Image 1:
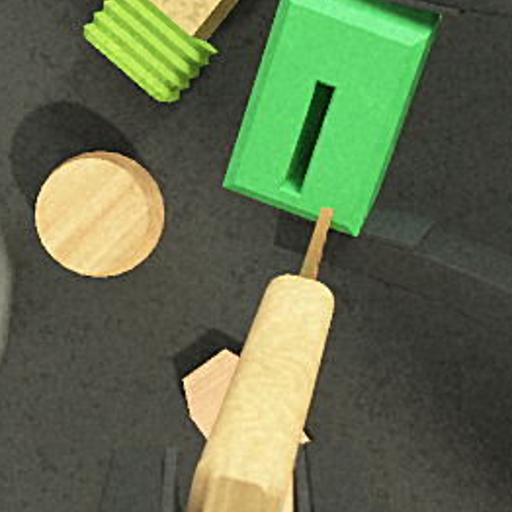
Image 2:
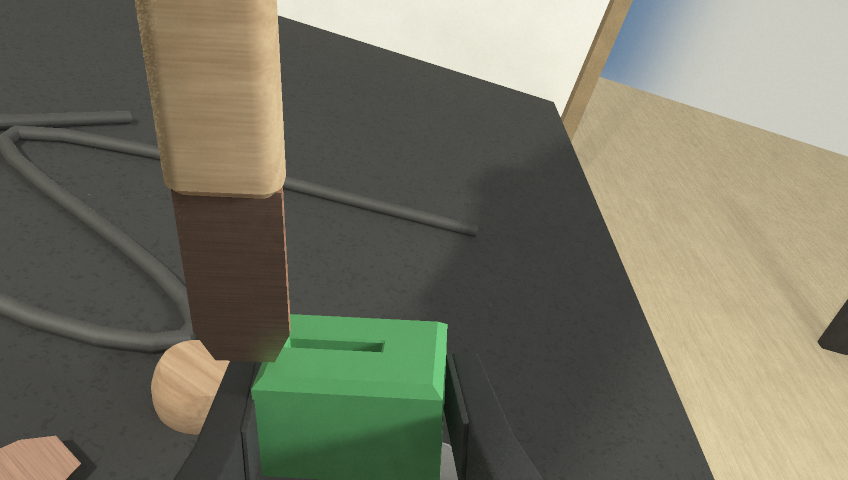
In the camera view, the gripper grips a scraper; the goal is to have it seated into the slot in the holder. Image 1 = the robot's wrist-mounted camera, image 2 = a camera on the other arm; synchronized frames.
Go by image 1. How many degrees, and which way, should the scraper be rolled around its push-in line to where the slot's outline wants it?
5° clockwise.
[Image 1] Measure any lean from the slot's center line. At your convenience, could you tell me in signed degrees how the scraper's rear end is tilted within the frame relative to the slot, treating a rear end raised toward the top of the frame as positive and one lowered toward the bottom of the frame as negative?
+2°
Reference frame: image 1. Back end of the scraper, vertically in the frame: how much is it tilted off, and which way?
2°, up
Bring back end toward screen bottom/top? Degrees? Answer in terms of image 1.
Toward screen bottom, 2°
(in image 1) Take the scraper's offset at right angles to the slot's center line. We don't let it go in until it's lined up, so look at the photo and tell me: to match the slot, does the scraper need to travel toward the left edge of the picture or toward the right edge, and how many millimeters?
Toward the left edge, 2.2 mm
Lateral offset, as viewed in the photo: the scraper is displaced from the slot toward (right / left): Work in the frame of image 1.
Right
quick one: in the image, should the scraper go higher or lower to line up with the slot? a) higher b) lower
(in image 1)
a
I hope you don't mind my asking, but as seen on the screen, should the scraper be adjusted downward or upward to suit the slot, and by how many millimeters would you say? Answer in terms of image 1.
Upward, 19.0 mm
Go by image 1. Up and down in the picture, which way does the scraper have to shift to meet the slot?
Up
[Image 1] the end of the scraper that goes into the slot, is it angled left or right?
left
